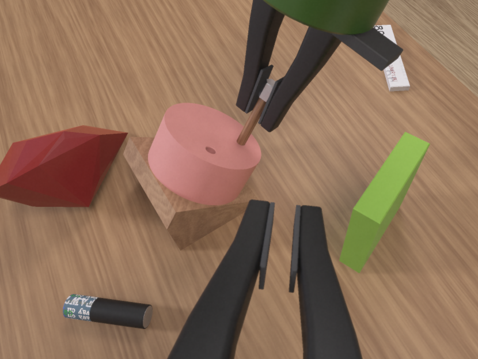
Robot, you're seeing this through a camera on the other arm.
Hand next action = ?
Tilt the held part's tail end 7 degrees further from the camera, pivoting on its tip. Shift the held part 14.2 mm to the left and 24.3 mm nearer to the camera. Then slide it straight in.
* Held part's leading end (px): [240, 142]
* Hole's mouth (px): [211, 150]
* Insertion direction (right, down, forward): [-0.50, 0.71, 0.49]
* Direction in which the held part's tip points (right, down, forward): [-0.47, 0.66, 0.59]
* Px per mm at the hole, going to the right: 1.7
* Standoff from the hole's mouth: 1.6 mm
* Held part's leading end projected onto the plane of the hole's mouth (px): [239, 144]
